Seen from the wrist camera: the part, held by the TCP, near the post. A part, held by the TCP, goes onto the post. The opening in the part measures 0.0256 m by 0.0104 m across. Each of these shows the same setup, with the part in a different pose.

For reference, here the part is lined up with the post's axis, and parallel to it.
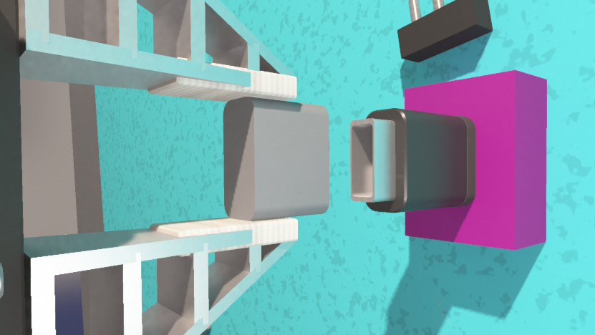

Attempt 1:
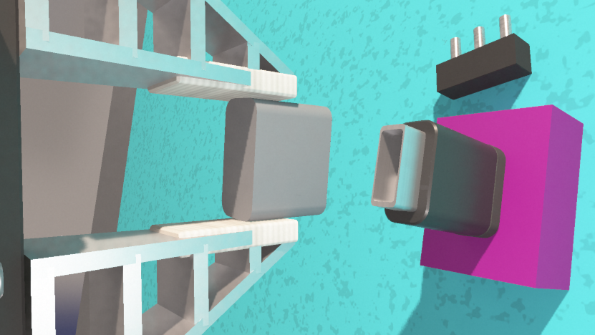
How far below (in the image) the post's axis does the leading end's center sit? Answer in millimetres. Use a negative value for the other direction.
+4.3
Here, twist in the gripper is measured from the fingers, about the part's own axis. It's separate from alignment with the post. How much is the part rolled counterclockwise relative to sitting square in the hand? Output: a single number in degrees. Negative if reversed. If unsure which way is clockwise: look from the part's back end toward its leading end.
-6
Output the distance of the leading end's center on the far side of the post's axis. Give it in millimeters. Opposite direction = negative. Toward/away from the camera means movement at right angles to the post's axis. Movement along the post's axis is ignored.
+4.4
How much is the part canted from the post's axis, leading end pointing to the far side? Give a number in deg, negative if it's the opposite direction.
+5
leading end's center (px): (312, 160)
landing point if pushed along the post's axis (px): (373, 176)

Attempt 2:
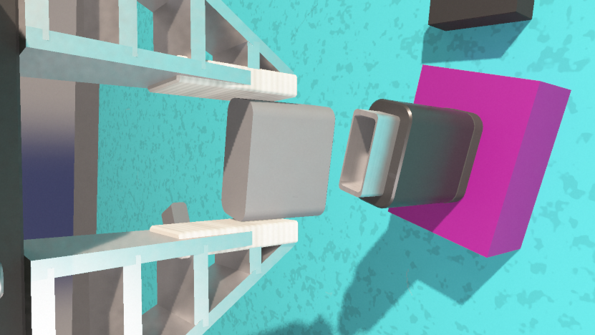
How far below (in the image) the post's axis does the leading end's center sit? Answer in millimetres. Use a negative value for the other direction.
+2.2
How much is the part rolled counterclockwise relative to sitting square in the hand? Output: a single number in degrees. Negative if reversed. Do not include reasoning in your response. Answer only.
-11
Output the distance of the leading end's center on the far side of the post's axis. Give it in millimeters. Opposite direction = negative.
+0.6
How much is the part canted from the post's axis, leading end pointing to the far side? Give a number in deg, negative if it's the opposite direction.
-6
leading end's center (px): (315, 160)
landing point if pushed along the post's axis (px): (355, 160)

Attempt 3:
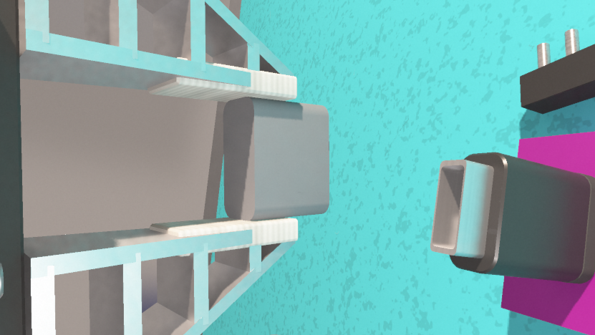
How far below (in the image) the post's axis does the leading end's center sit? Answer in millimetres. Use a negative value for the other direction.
-5.4
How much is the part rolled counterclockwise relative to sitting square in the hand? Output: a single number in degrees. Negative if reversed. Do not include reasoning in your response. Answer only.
0
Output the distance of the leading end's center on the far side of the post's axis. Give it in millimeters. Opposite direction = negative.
+19.8
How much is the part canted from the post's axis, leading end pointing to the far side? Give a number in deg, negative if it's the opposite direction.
+16
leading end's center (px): (312, 160)
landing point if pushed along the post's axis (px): (406, 178)

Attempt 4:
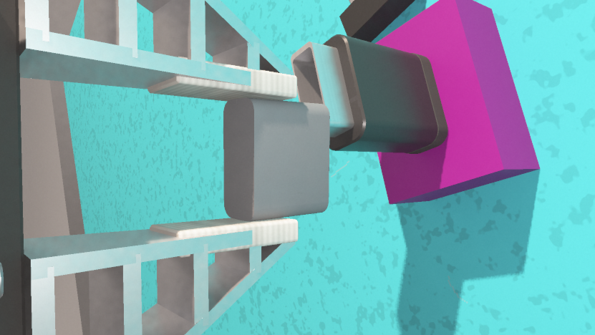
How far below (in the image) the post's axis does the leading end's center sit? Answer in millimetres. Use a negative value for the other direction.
+18.8
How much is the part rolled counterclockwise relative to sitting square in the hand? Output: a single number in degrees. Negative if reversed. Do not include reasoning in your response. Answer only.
-3
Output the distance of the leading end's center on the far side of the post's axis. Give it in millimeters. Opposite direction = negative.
-4.8
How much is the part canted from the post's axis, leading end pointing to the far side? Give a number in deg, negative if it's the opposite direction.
0
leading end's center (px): (312, 158)
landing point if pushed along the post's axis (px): (314, 158)

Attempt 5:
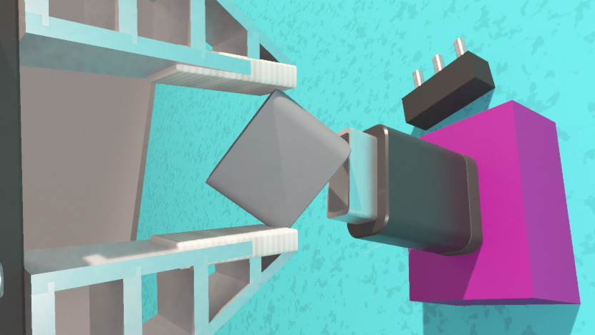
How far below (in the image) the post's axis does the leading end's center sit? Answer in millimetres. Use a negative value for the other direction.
+5.7
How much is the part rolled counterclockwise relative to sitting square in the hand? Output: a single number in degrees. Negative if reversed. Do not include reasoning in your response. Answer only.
-19
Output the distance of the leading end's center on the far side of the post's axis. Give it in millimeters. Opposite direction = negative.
-2.3
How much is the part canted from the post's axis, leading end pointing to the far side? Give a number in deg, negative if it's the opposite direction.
-19
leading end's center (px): (314, 188)
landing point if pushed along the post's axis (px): (338, 194)

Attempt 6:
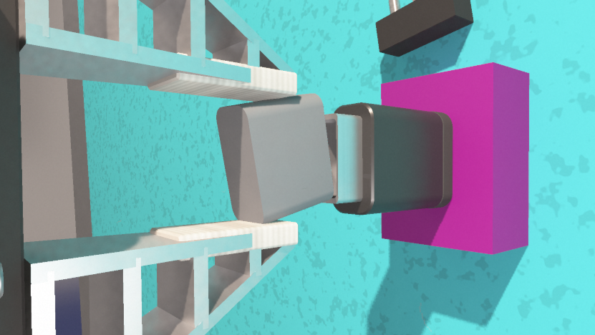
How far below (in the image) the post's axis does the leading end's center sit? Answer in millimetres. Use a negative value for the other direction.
-3.0
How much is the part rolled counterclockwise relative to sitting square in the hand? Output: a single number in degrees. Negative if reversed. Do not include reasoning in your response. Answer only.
-4
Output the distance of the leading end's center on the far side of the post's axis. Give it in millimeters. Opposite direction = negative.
0.0
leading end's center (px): (311, 147)
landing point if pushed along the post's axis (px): (326, 148)

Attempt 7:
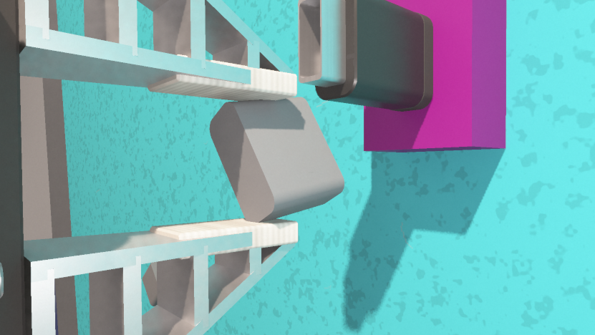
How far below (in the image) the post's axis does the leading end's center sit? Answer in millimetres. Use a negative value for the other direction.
+30.8
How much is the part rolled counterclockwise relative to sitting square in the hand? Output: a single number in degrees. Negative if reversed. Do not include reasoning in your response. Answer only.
+26
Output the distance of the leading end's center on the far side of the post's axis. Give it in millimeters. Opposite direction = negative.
-11.5
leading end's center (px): (310, 150)
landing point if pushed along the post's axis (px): (320, 151)
